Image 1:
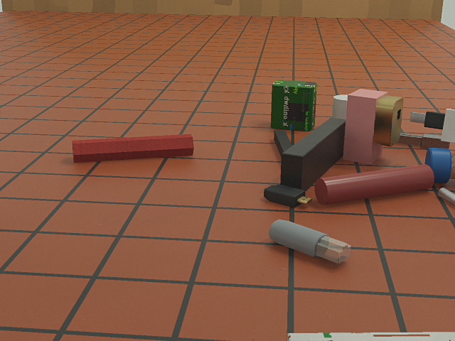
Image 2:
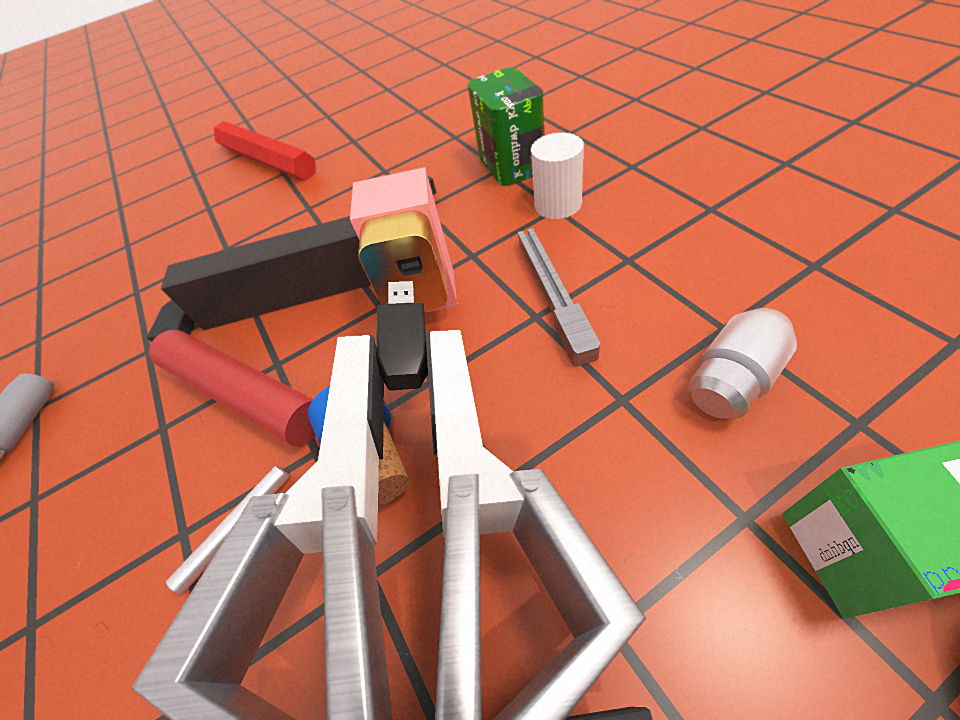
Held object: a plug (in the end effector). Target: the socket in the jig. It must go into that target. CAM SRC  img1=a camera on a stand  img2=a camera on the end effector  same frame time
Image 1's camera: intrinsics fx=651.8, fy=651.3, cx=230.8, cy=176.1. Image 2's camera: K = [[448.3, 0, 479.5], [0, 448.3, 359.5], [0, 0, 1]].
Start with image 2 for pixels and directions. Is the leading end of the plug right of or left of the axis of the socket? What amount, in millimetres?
3.3 mm left
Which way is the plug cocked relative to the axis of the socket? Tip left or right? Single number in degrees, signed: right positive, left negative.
0
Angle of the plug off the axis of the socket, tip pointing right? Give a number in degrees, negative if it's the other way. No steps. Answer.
0
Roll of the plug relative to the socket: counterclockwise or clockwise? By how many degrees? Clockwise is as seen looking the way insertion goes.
12° clockwise
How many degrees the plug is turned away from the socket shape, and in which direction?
12° clockwise
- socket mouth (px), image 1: (398, 114)
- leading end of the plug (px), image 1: (411, 116)
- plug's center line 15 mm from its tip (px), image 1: (431, 119)
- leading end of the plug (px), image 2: (401, 289)
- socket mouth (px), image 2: (410, 266)
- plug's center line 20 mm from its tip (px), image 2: (402, 333)
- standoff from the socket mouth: 10.9 mm
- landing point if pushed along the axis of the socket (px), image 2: (401, 267)
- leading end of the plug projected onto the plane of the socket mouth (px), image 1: (397, 114)
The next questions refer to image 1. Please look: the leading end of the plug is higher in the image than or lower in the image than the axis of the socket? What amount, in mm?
0.3 mm lower
